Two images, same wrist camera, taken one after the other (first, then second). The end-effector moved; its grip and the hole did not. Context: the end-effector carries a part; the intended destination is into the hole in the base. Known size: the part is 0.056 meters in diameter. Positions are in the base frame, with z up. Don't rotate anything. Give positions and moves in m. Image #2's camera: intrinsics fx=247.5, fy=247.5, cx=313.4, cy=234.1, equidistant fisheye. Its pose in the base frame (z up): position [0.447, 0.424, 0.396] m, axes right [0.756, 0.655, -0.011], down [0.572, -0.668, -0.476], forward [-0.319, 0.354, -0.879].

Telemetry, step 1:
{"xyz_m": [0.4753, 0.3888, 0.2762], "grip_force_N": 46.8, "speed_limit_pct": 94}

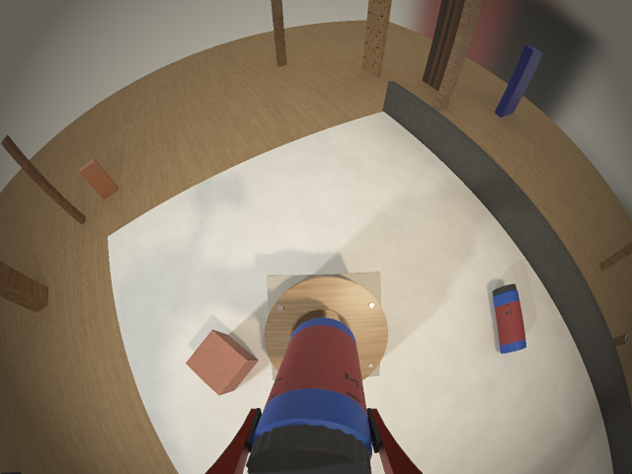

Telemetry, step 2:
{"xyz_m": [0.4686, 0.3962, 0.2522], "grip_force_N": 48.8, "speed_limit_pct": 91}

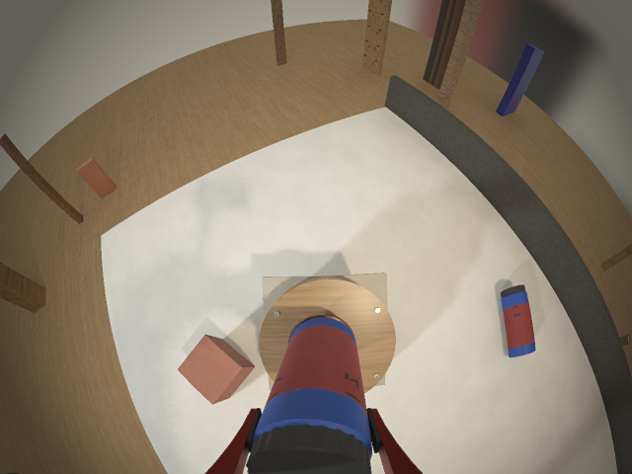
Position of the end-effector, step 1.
[0.4753, 0.3888, 0.2762]
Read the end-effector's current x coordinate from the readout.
0.4686 m
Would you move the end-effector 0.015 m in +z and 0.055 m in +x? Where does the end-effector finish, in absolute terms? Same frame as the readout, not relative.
[0.5236, 0.3962, 0.2672]
